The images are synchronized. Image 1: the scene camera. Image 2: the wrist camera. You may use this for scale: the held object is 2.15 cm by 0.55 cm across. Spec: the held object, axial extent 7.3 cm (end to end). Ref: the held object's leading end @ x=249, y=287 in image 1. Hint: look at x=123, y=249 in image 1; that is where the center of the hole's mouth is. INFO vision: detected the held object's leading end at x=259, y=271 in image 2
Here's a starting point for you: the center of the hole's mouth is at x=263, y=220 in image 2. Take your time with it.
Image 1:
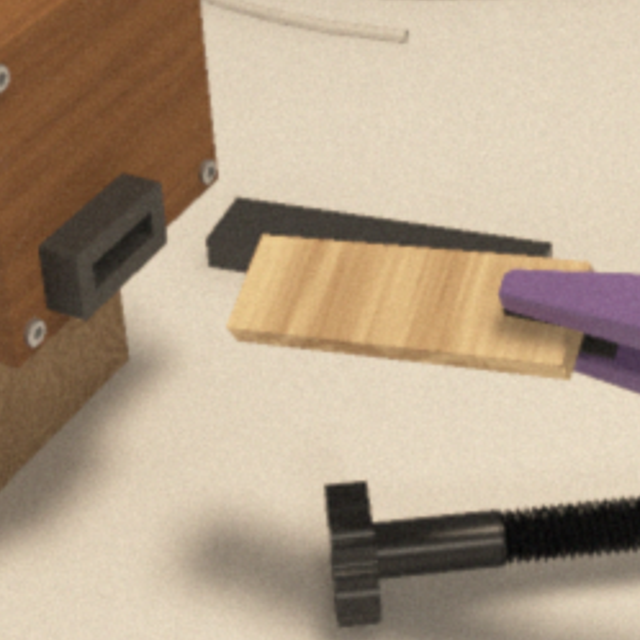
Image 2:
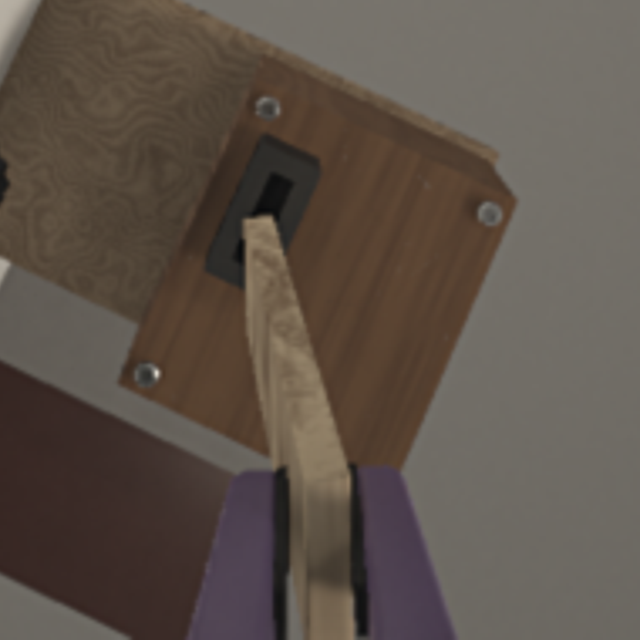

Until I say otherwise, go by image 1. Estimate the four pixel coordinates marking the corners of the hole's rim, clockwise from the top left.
x=92, y=264, x=150, y=210, x=153, y=235, x=95, y=289
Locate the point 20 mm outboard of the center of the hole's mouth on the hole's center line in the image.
x=203, y=270
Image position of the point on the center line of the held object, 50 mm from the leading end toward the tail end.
x=468, y=309
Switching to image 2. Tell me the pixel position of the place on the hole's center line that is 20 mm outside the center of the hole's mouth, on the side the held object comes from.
x=259, y=254
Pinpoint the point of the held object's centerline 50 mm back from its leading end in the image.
x=298, y=439
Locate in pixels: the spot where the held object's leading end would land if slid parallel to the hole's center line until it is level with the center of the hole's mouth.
x=265, y=215
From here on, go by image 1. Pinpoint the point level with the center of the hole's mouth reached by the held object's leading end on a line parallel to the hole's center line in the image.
x=120, y=253
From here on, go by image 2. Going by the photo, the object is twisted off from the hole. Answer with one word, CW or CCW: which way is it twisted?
CCW
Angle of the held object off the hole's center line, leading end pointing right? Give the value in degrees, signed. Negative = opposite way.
-9
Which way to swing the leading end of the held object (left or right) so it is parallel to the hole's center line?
Right
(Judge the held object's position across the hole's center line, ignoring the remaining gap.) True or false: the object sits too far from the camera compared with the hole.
False
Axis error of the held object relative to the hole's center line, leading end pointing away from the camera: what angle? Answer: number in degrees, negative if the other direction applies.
-3
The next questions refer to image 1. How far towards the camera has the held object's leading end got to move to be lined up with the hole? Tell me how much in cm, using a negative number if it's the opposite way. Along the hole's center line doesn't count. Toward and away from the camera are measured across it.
-0.09
